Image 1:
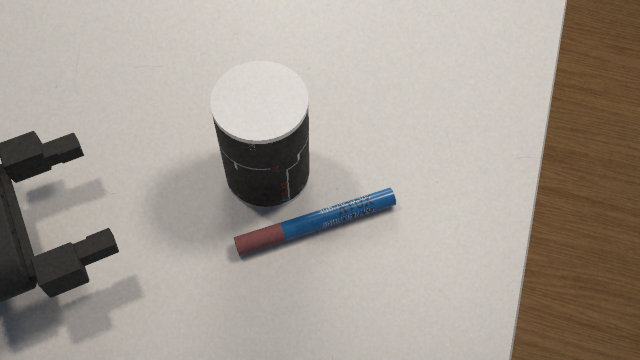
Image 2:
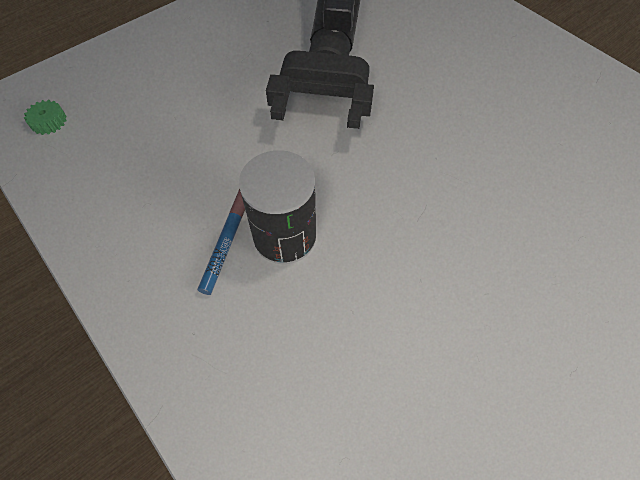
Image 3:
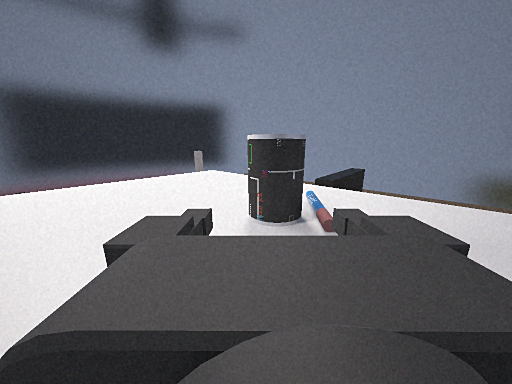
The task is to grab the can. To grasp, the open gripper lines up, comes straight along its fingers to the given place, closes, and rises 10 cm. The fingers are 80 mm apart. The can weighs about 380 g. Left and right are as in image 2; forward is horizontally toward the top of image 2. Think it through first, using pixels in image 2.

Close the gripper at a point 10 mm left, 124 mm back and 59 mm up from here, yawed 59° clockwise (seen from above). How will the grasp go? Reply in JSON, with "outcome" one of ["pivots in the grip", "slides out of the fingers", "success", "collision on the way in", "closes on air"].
Open fingertips: (288, 141) and (318, 201)
Their height above the table: 111 mm
Way in: clear.
The fingers overlap it by 10 mm from their tips.
They meet a corner or a slope.
That's too steep for friction to hold.
Answer: {"outcome": "slides out of the fingers"}
